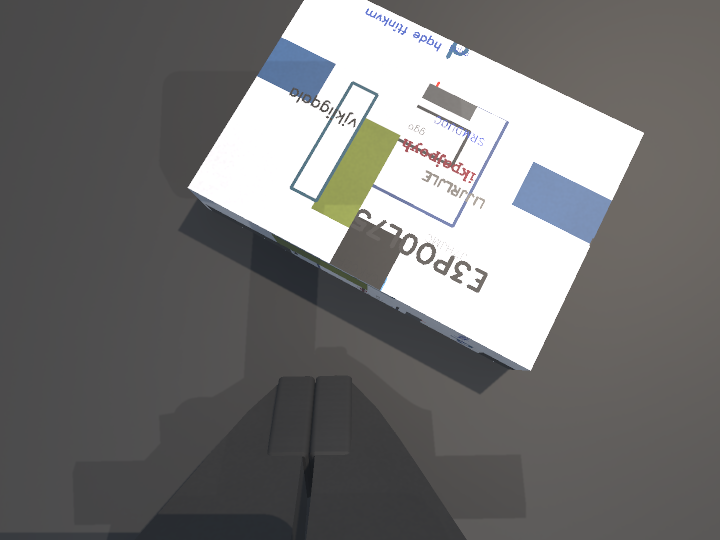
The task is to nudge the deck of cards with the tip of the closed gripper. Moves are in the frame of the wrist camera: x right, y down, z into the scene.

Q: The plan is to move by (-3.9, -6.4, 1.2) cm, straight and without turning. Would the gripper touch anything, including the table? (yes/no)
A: yes

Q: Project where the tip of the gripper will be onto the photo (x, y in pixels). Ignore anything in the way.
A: (151, 108)
